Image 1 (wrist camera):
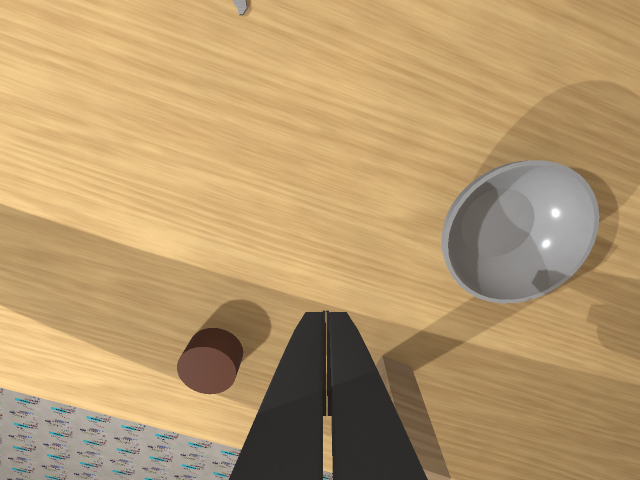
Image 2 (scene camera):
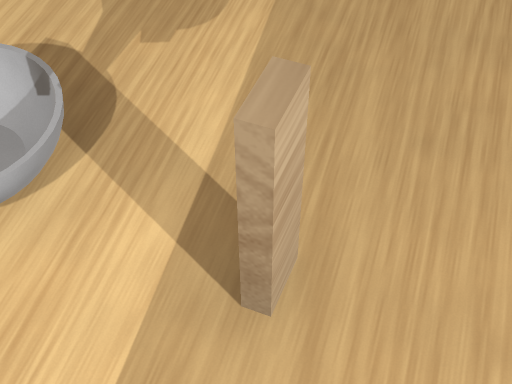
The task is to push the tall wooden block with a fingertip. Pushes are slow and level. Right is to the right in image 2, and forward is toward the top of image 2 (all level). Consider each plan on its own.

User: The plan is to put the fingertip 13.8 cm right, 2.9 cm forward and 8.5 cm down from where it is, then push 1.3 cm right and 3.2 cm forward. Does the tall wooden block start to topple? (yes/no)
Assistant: yes

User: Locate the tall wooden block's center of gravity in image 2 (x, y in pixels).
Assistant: [271, 201]

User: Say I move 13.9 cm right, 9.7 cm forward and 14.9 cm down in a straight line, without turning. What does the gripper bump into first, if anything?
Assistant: The tall wooden block
